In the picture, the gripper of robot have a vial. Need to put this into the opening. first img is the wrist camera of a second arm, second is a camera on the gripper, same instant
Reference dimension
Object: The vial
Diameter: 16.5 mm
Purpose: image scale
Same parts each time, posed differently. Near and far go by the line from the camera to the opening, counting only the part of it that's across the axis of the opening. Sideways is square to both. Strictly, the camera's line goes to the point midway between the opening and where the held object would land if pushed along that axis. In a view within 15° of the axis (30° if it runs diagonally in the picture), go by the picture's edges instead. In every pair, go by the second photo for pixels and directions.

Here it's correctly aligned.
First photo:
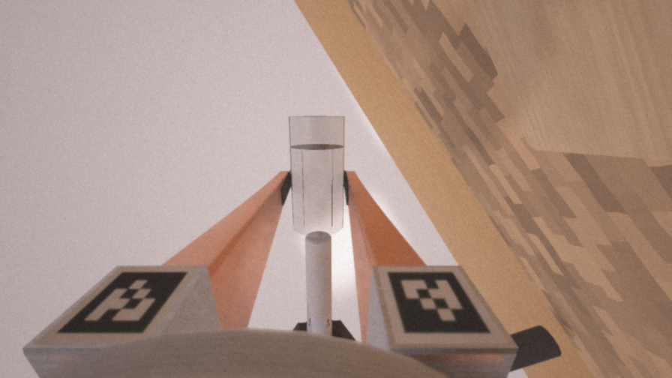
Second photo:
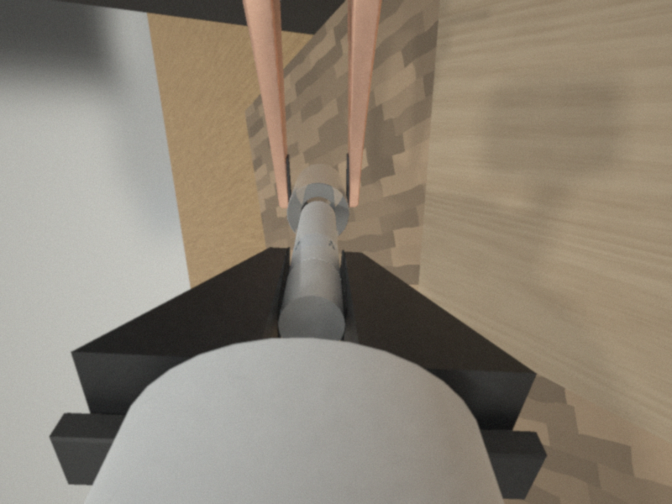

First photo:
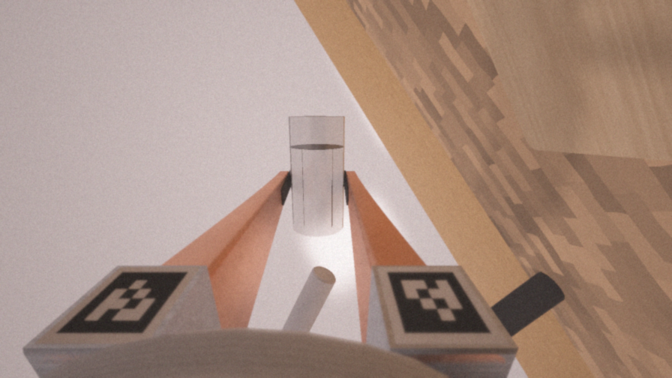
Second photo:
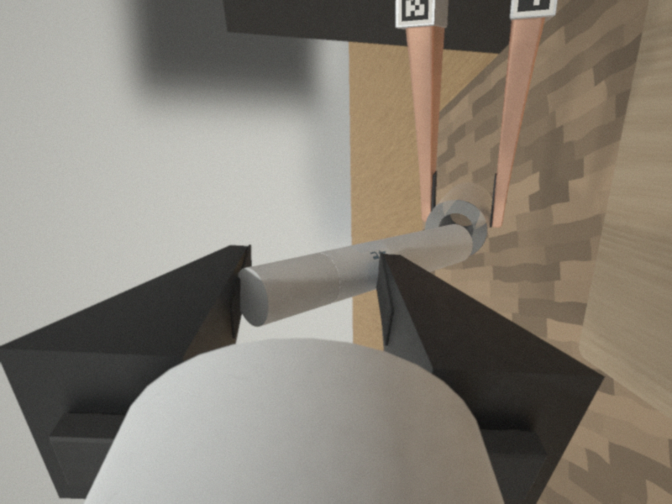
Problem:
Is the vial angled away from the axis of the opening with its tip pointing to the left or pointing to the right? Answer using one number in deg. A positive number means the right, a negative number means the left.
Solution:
26
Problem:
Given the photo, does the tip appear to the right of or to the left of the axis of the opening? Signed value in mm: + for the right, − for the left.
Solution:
3.8
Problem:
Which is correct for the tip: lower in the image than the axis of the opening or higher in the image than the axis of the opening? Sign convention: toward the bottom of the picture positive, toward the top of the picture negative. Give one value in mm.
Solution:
-2.0

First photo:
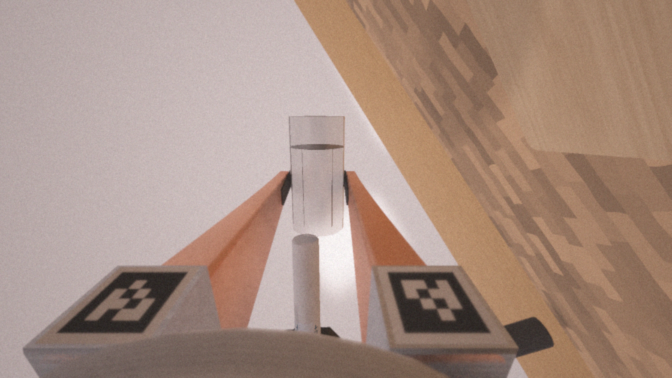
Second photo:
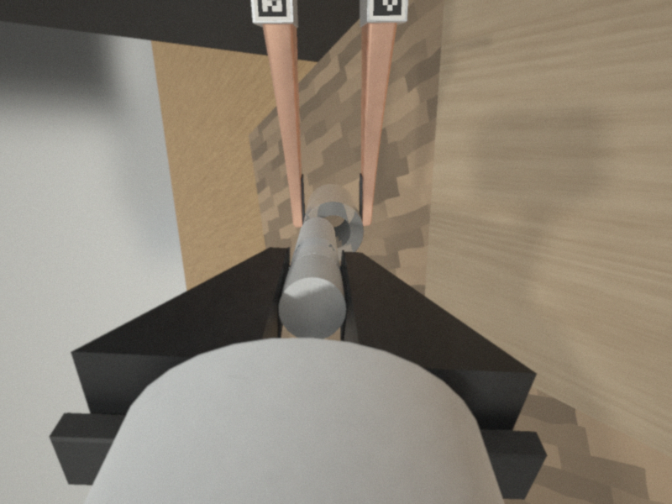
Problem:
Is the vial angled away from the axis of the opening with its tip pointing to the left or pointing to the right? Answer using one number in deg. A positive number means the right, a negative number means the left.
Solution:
0
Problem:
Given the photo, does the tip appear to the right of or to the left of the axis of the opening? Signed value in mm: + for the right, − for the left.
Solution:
-7.7
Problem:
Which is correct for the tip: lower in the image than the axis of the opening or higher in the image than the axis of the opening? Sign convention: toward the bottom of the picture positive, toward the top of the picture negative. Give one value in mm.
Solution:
-1.1

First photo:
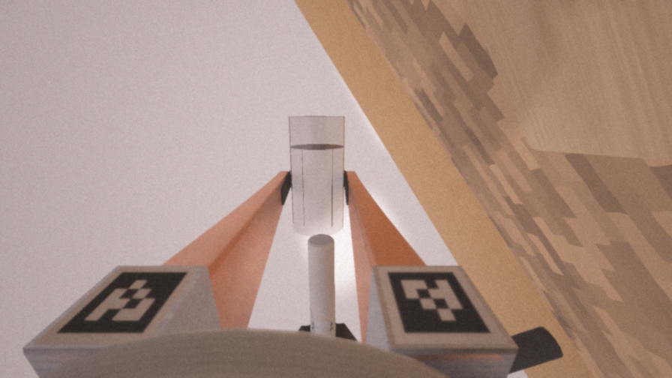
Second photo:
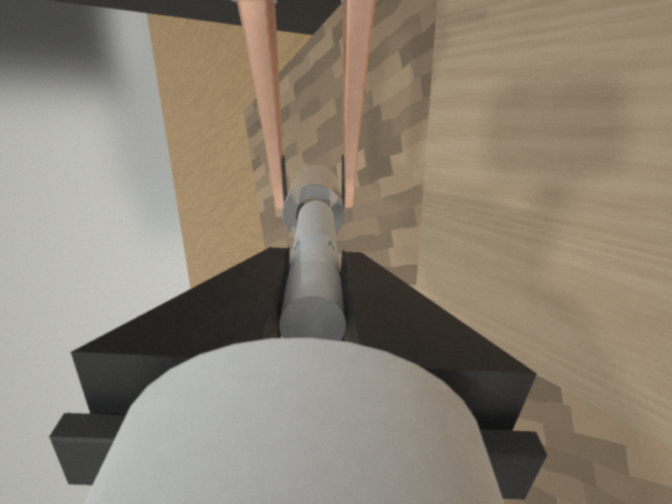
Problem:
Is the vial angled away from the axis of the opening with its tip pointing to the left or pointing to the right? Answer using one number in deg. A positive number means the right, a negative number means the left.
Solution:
-1
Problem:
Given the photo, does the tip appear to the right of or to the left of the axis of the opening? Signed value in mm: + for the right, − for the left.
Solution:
1.6
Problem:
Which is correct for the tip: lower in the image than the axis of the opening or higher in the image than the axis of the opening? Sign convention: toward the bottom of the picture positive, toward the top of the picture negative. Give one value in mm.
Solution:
-1.1

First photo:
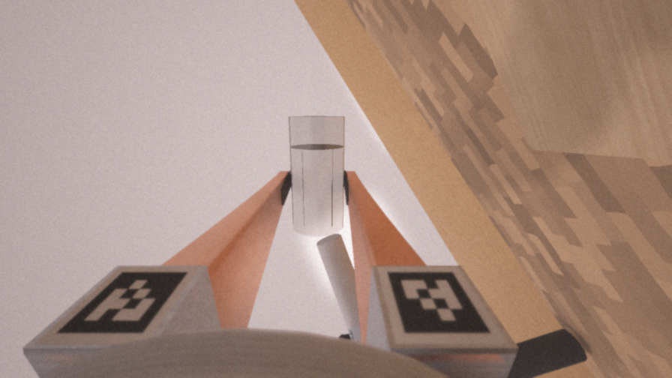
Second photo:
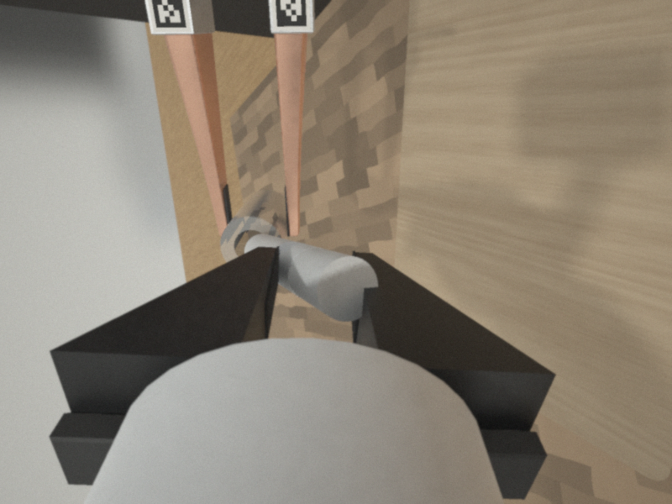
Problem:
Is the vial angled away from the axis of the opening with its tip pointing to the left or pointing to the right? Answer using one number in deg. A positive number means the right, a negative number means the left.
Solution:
-12
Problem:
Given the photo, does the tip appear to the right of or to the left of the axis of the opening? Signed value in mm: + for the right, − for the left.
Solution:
5.2
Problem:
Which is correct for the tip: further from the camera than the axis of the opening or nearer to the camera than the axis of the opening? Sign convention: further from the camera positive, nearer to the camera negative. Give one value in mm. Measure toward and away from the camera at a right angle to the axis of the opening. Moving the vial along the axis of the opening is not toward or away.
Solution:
-3.0

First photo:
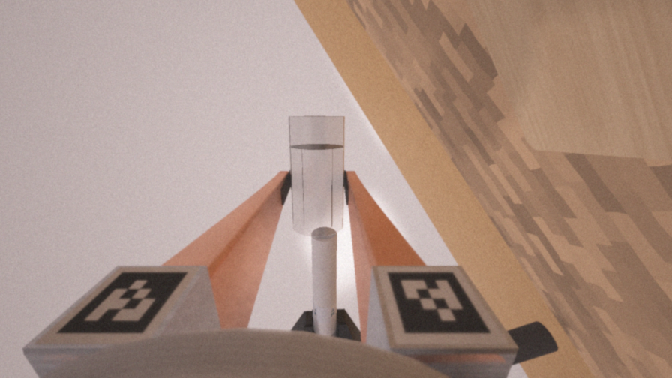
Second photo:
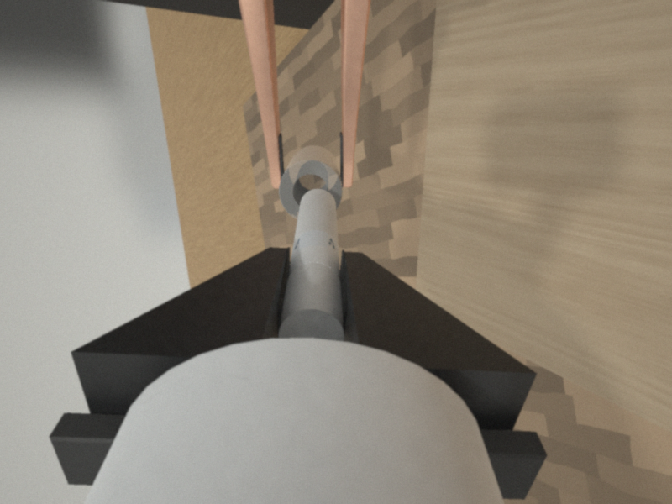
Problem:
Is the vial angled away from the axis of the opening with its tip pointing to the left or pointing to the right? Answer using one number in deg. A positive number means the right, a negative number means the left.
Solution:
0
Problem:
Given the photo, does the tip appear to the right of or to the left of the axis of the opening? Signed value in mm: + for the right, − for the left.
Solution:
3.5
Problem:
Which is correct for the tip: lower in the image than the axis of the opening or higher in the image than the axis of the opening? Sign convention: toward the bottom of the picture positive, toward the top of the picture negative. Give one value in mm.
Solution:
4.8
